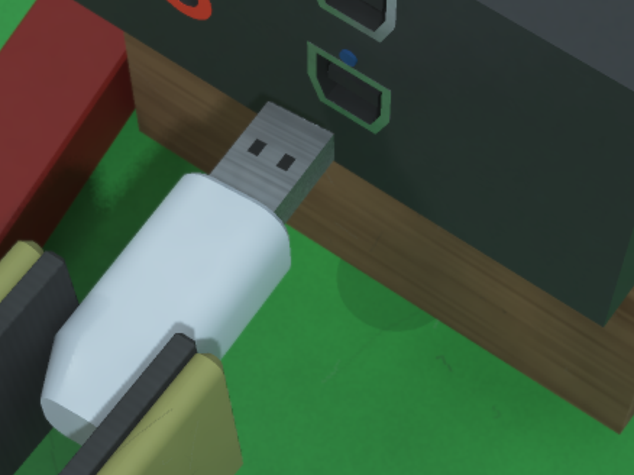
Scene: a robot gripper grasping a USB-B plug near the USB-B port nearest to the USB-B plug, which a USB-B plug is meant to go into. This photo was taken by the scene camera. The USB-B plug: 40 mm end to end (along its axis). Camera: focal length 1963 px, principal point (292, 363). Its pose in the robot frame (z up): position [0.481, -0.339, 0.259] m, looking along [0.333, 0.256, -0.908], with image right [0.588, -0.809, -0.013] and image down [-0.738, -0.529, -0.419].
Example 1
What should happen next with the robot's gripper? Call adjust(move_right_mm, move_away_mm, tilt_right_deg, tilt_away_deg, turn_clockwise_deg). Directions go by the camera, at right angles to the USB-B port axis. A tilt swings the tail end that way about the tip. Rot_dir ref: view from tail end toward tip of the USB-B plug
adjust(0.6, -0.2, -2, 3, 4)
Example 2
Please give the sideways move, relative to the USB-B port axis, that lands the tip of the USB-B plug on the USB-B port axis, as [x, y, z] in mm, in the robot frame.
[0.0, -0.6, 0.0]
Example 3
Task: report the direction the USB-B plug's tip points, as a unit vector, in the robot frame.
[1.00, 0.05, -0.05]
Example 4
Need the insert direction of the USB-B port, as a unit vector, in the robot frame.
[1.00, 0.00, 0.00]
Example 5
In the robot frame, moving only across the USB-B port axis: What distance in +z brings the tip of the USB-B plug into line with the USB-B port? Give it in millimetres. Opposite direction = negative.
0.0
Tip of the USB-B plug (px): (303, 136)
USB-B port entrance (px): (348, 91)
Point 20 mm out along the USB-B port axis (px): (234, 227)
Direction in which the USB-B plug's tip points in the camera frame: [0.55, -0.74, 0.39]
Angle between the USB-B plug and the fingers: 4°
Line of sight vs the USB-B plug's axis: 62°
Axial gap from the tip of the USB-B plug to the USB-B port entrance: 7.2 mm
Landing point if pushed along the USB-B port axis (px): (343, 88)
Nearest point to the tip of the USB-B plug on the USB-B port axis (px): (308, 140)
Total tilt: 4°
